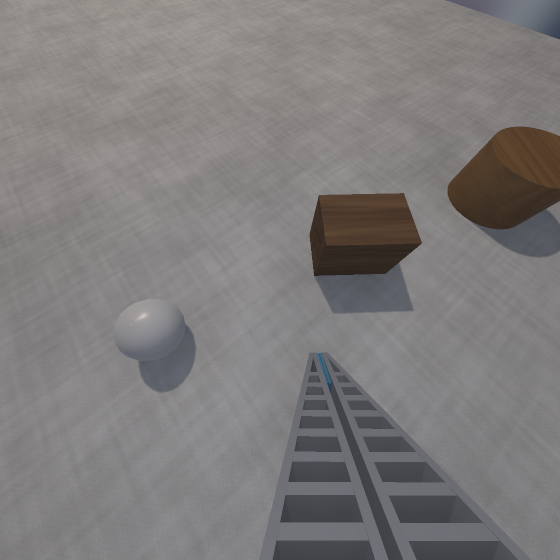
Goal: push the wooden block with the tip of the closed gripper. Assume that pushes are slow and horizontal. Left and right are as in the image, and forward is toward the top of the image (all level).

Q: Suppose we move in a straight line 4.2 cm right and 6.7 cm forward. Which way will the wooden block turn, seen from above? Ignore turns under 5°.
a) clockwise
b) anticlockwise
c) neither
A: b
